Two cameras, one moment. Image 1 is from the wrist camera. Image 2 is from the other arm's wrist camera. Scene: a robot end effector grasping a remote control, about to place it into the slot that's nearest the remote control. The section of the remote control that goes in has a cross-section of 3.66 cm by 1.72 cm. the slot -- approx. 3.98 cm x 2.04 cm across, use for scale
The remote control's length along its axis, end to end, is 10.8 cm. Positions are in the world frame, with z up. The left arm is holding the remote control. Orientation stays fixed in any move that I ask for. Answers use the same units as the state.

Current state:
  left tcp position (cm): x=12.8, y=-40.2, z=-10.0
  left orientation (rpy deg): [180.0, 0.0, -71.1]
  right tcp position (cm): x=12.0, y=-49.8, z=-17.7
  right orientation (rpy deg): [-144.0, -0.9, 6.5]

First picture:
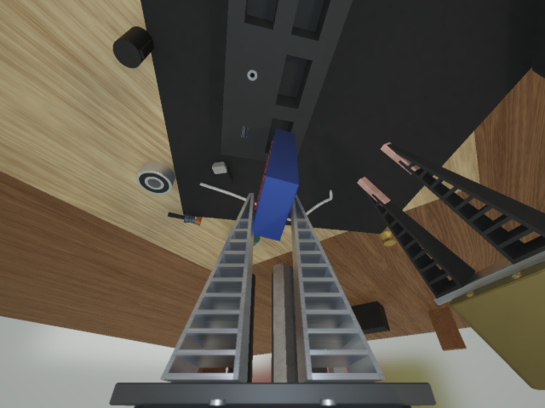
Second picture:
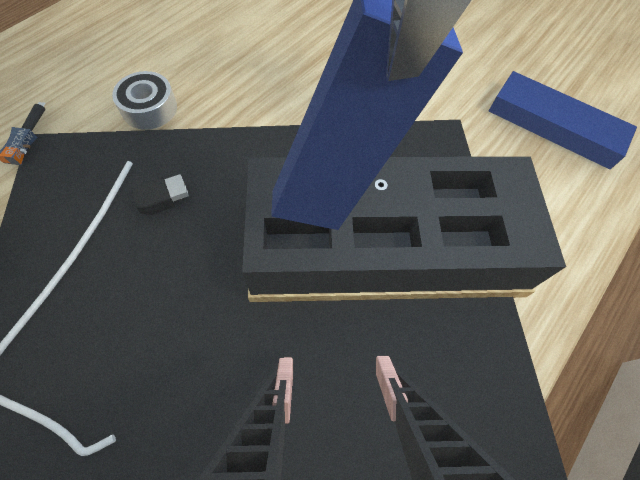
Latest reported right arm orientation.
[-144.0, -0.9, 6.5]
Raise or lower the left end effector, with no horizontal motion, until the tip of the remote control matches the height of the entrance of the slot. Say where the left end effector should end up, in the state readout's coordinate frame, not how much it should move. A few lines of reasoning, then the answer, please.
Now at x=12.8, y=-40.2, z=-10.0
Move by x=0.0, y=0.0, z=-2.6
x: 12.8 + 0.0 = 12.8
y: -40.2 + 0.0 = -40.2
z: -10.0 - 2.6 = -12.6
=> x=12.8, y=-40.2, z=-12.6
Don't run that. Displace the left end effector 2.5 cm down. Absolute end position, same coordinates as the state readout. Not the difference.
x=12.8, y=-40.2, z=-12.5
